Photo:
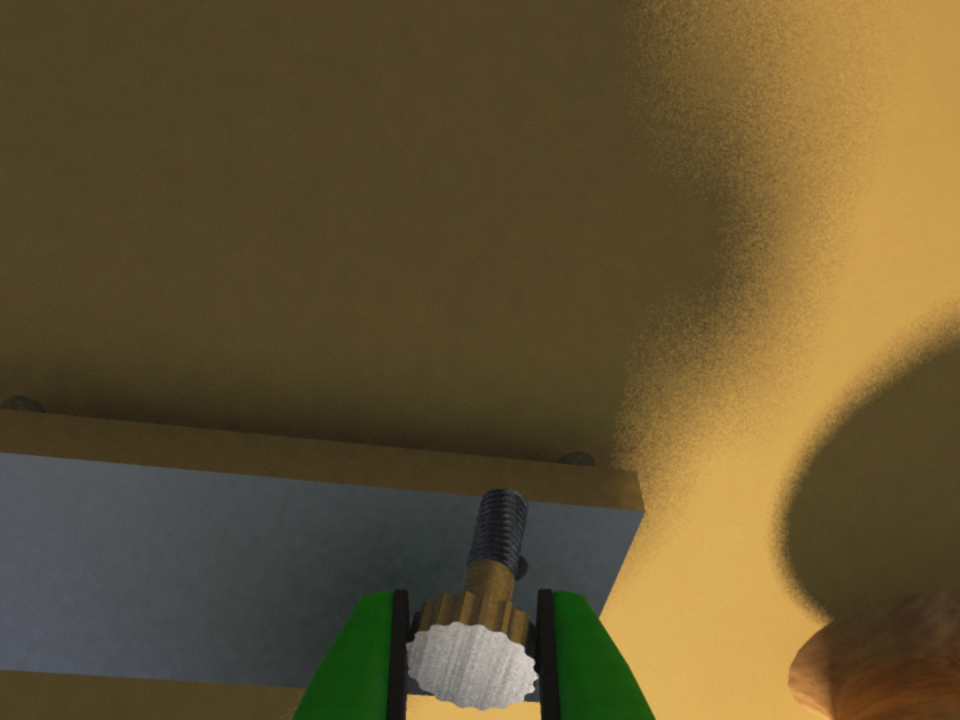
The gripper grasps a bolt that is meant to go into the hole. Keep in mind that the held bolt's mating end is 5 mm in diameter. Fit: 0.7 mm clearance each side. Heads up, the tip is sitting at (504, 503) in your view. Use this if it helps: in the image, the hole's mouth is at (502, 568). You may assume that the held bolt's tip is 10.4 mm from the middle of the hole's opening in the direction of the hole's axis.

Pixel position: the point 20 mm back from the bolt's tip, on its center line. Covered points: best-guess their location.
(471, 662)

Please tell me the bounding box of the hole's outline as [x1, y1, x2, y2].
[476, 551, 528, 584]

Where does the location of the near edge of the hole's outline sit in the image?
(500, 551)

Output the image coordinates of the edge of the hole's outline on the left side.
(476, 570)

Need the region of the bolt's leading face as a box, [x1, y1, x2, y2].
[481, 486, 528, 520]

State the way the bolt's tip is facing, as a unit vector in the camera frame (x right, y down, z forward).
[0.16, -0.60, 0.78]

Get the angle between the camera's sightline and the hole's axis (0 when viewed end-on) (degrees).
51.8°

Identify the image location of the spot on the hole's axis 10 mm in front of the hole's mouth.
(508, 637)

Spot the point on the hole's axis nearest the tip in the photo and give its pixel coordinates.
(508, 639)

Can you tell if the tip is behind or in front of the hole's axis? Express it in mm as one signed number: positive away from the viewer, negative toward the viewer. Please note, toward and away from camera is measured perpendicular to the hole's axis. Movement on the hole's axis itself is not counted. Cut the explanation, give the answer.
-23.5

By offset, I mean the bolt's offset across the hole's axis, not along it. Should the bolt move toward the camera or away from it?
away

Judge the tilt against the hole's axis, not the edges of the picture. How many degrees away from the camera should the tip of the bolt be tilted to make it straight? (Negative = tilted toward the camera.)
-4.8°

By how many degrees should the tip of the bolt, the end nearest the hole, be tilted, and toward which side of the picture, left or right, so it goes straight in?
12.4° to the left

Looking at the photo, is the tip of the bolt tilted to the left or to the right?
To the right.

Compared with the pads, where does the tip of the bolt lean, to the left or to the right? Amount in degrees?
Right, 9.9°

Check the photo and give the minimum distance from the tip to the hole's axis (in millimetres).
23.5 mm
